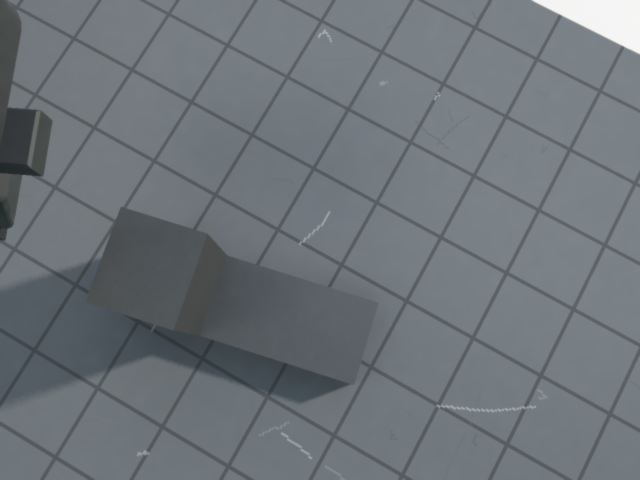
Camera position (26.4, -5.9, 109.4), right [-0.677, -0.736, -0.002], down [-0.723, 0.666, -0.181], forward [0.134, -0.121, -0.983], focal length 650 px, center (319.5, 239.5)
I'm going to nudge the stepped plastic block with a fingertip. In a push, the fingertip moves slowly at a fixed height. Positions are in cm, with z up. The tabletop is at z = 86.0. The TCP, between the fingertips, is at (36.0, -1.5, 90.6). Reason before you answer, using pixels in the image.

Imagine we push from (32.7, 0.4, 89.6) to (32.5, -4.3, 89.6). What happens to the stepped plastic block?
Center of mass: (208, 292)
Path: (27, 347) to (149, 247)
Looking along the push, its line passes 2.0 cm left of the center of mass.
Pushing on the left turns it clockwise.
Answer: It slides, and turns clockwise by about 25° (seen from above).
